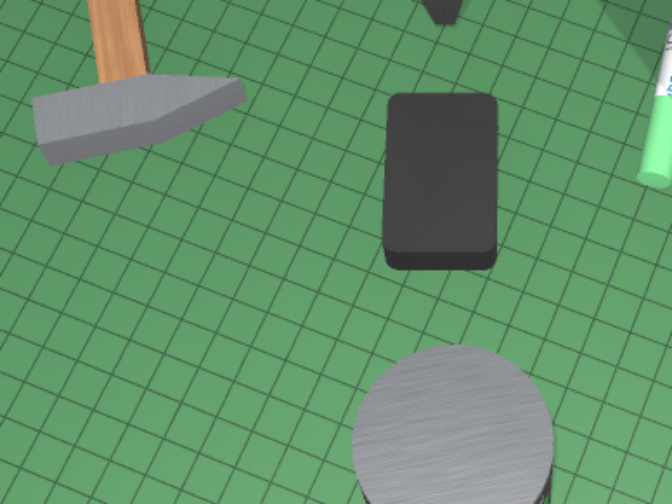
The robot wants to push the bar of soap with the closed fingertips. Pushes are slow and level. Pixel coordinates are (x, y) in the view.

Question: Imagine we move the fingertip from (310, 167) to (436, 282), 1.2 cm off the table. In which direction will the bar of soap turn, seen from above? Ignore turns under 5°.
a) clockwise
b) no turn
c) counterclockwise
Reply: c
